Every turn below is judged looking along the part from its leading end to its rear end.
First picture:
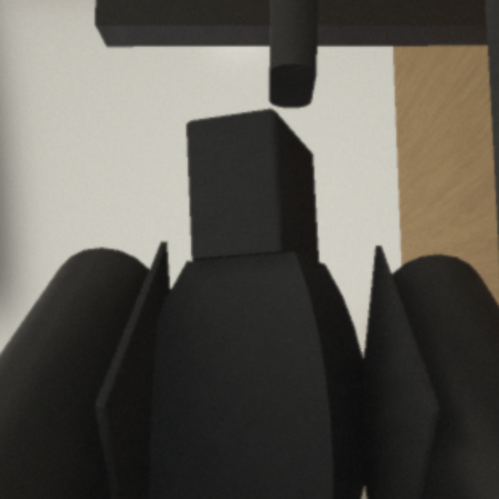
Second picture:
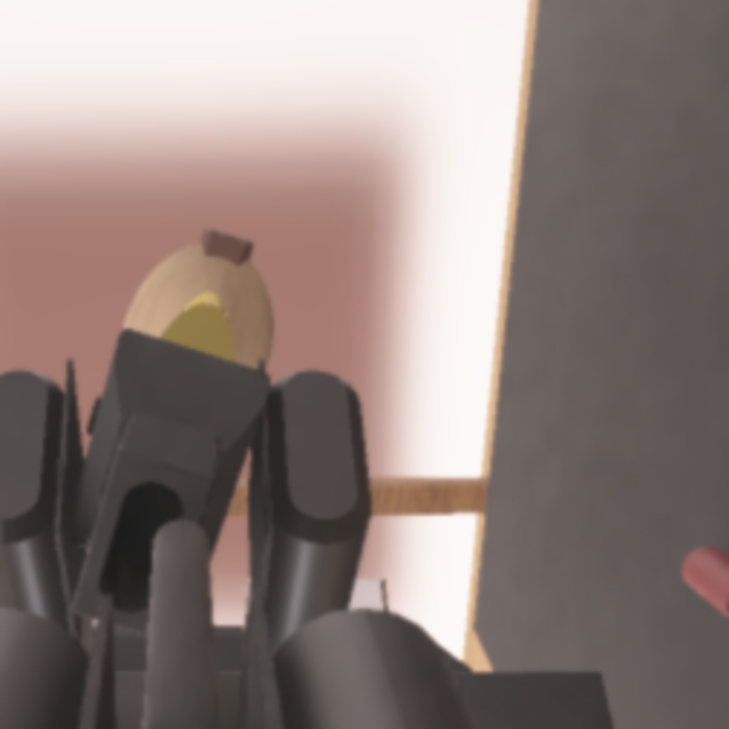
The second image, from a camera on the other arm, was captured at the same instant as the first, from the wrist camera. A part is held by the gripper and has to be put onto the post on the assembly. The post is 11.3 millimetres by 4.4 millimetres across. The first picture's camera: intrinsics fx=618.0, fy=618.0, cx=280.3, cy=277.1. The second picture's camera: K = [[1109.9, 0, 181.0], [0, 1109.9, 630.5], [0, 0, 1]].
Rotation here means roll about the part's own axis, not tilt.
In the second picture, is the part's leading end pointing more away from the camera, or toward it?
Toward
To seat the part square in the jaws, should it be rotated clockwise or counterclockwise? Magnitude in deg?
17 degrees counterclockwise
